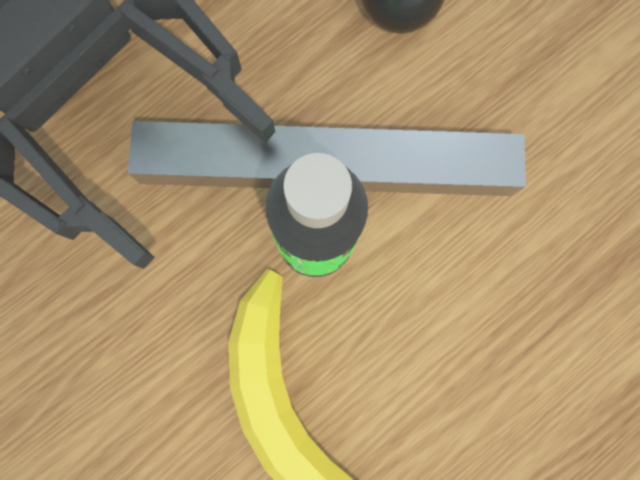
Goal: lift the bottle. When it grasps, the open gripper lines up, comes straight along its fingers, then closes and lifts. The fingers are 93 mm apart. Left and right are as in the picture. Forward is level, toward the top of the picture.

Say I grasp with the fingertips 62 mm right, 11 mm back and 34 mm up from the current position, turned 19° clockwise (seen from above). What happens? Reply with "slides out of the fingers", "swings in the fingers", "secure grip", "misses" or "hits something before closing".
secure grip
